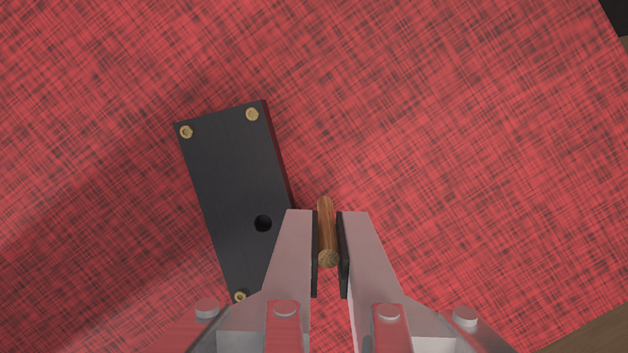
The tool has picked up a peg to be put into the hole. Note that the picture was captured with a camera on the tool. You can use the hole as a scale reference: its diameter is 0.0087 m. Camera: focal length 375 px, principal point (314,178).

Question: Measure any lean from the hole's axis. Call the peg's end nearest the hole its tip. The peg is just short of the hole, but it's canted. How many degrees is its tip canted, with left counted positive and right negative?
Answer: +3°
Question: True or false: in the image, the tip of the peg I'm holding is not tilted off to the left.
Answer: False
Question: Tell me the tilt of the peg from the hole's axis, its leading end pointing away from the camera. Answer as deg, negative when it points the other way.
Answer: -4
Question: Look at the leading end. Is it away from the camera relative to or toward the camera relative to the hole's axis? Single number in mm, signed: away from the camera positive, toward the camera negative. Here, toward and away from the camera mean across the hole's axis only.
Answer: -26.6
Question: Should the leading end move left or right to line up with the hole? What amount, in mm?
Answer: Left, 23.6 mm
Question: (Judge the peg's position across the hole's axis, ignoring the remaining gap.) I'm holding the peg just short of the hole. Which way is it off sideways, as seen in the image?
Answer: Right.
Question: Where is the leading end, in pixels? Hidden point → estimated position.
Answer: (324,203)
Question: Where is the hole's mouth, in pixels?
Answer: (262,223)
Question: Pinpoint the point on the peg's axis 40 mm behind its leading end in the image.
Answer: (327,248)
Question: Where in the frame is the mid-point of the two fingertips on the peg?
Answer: (326,226)
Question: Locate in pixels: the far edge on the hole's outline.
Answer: (260,231)
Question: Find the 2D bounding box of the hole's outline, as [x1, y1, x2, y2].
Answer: [254, 215, 271, 232]
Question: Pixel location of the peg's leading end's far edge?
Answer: (322,210)
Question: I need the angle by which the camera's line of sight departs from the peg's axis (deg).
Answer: 21°
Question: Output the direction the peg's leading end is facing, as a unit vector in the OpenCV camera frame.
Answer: [0.00, -0.29, 0.96]
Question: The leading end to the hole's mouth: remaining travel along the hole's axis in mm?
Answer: 26.6 mm
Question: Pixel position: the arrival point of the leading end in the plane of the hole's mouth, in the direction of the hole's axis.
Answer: (325,188)
